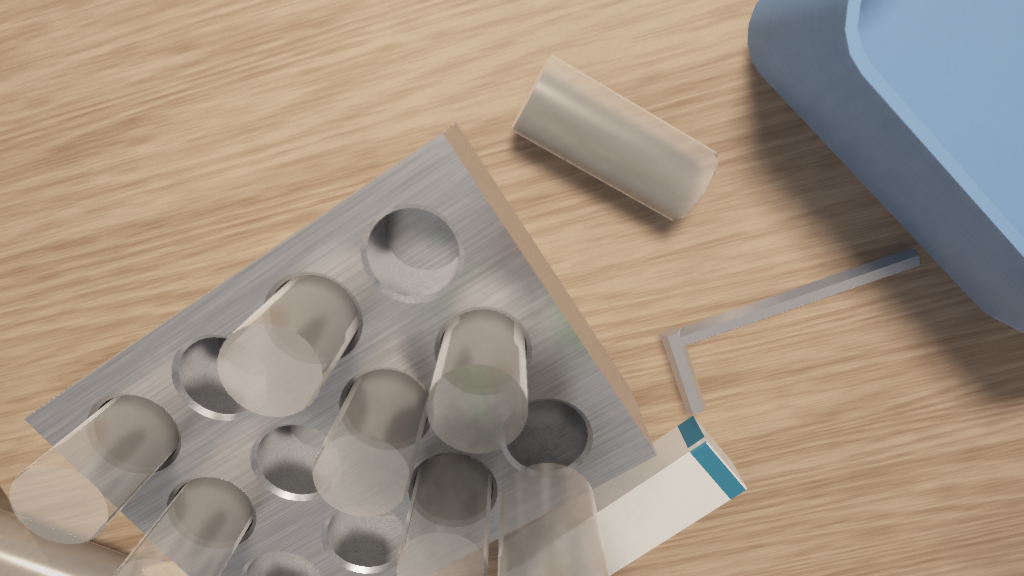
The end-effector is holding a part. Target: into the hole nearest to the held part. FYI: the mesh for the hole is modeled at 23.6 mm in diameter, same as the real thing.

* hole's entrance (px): (546, 439)
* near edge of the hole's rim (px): (543, 402)
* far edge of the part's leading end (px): (549, 532)
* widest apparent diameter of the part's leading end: 84 px
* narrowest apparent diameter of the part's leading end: 68 px
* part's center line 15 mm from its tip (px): (550, 546)
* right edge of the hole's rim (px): (588, 435)
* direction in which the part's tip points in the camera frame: [0.00, -0.36, 0.93]
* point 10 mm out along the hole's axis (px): (548, 460)
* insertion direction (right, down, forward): [0.00, -0.33, 0.94]
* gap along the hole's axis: 27 mm
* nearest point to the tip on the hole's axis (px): (552, 502)
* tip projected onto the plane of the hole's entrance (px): (541, 435)
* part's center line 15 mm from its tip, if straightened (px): (550, 545)
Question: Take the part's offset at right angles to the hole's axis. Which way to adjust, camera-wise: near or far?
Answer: Far.
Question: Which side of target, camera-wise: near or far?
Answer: Near.
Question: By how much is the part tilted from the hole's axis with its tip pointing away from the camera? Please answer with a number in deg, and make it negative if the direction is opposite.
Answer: -2
